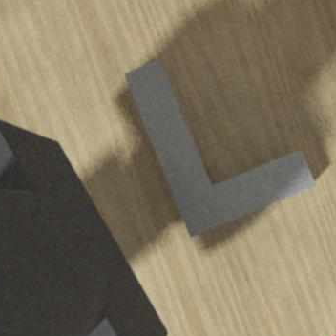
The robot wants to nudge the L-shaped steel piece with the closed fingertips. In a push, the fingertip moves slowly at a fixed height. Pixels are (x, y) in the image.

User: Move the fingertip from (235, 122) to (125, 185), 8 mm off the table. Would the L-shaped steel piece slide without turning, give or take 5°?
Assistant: No.
